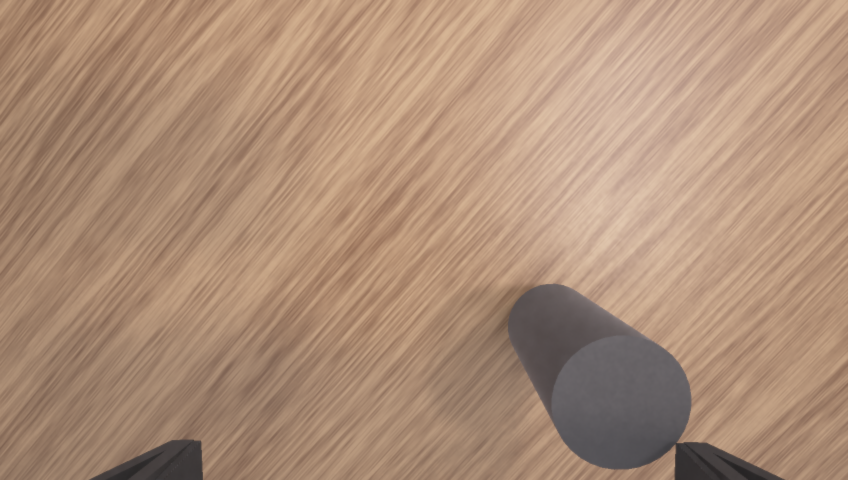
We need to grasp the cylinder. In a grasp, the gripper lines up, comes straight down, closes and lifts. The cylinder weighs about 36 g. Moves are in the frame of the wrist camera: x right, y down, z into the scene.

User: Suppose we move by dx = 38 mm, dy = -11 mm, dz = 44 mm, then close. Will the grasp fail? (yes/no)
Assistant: no

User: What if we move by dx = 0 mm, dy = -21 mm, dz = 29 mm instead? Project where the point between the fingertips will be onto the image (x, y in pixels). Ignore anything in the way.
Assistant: (433, 339)

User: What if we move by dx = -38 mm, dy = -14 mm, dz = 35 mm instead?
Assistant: (298, 358)

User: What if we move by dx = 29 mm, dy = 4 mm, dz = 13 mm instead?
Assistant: (558, 456)
